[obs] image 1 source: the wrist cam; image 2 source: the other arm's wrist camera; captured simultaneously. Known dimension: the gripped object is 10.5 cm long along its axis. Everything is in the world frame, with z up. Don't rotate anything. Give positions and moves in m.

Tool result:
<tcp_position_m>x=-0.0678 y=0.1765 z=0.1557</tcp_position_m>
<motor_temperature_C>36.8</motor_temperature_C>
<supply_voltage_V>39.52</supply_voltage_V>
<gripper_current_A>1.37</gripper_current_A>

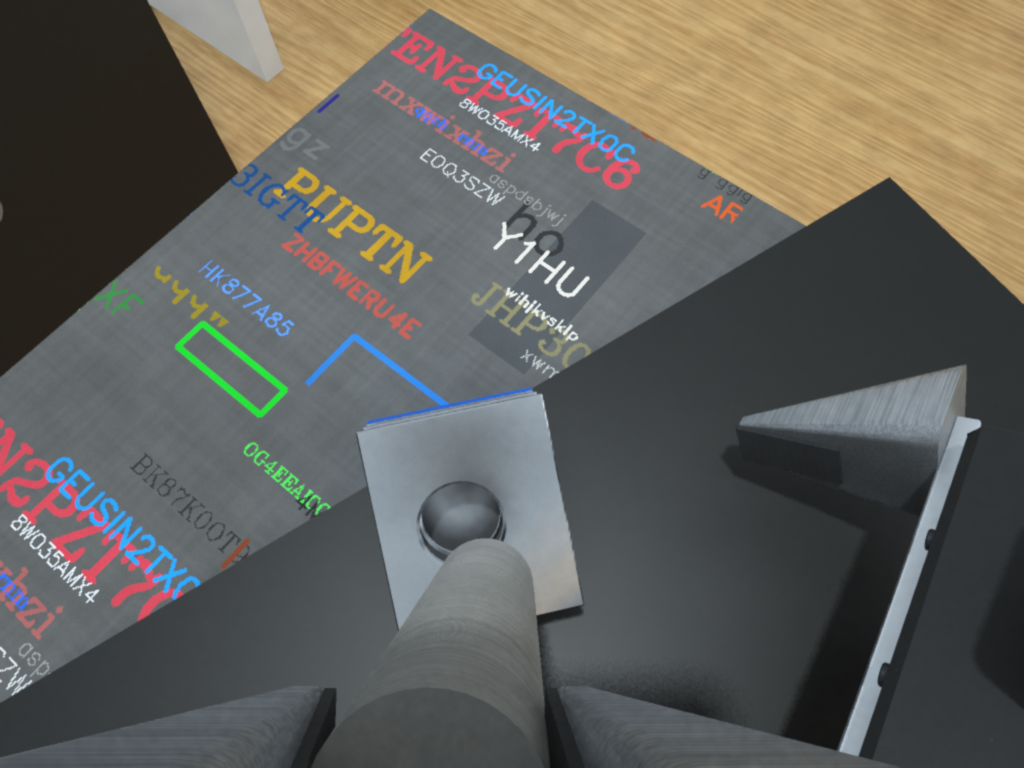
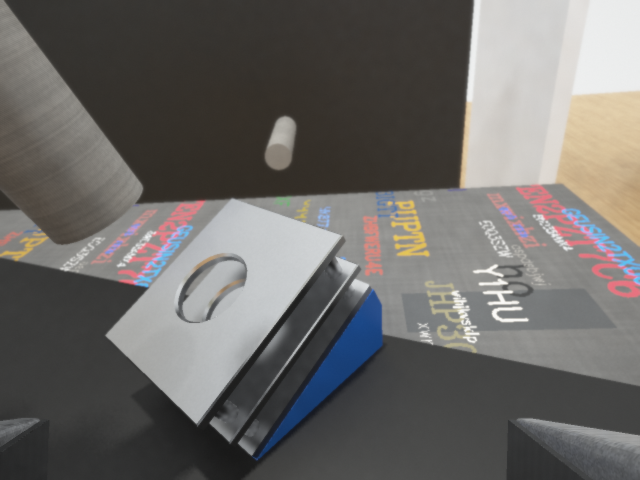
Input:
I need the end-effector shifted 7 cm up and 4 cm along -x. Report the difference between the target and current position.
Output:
x=-0.0400 y=0.0000 z=0.0700
